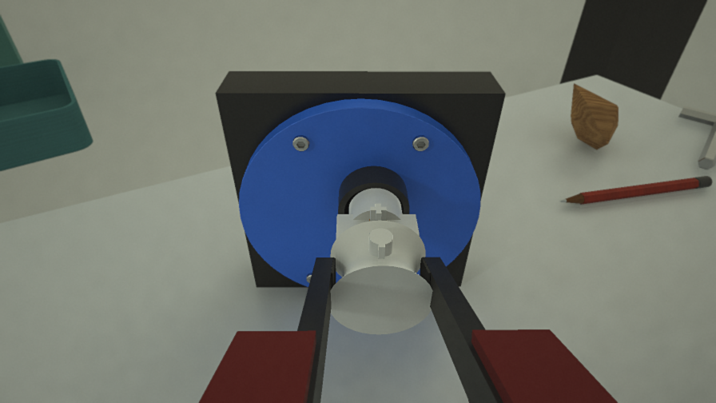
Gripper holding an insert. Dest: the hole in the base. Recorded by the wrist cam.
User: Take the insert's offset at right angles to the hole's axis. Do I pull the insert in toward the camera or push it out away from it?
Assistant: Push it out away from the camera, 2.0 mm.
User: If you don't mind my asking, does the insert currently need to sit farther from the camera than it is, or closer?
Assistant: farther
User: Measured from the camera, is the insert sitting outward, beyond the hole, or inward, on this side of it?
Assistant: Inward
